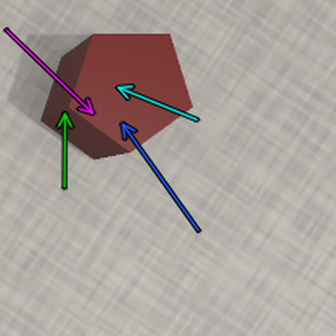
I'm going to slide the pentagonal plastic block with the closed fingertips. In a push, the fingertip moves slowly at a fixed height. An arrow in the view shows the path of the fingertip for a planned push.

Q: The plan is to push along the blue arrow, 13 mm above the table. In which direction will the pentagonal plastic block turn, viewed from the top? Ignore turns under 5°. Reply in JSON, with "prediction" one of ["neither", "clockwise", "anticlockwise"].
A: {"prediction": "neither"}
